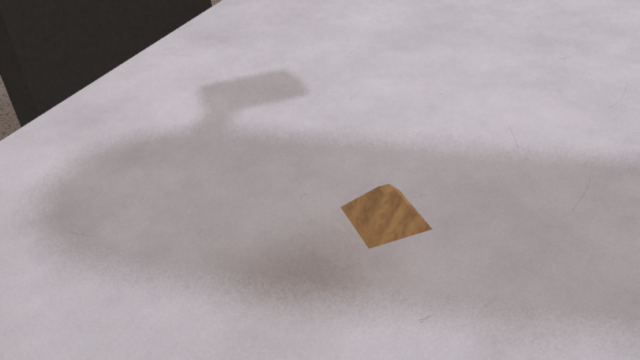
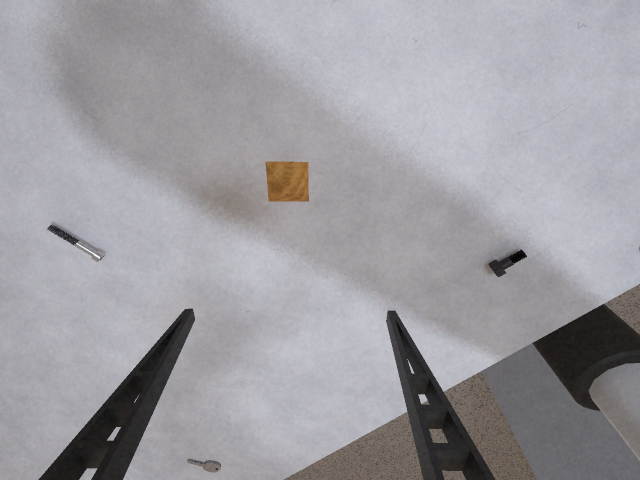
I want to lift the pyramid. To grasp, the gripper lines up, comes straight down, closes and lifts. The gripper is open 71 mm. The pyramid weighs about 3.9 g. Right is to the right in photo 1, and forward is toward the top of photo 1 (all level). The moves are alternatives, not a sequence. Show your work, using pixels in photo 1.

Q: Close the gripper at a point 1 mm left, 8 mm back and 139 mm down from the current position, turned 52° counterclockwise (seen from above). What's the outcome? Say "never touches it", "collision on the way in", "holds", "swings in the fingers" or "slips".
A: Open fingertips: (397, 269) and (426, 169)
Their height above the table: 5 mm
Way in: clear.
The fingers overlap it by 5 mm from their tips.
They meet a corner or a slope.
That's too steep for friction to hold.
Answer: slips

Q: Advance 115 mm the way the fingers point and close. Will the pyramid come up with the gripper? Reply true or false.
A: Open fingertips: (340, 179) and (487, 140)
Their height above the table: 29 mm
Way in: clear.
Between the pads: nothing. They close 13 mm short of it.
Answer: false
